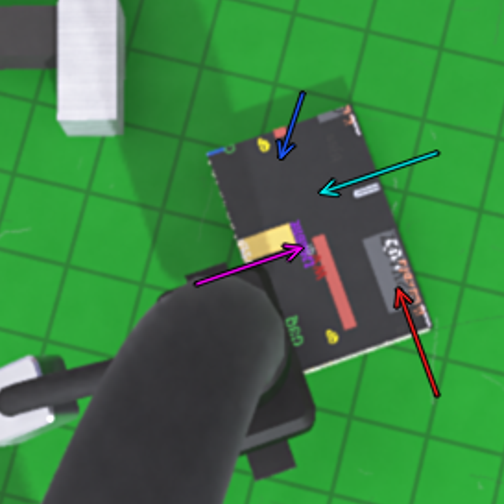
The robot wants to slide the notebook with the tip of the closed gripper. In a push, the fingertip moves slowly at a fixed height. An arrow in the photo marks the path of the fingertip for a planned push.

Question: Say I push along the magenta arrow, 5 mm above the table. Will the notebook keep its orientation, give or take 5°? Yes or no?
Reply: Yes

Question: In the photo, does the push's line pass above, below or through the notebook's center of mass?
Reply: Through it

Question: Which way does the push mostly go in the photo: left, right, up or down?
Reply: right
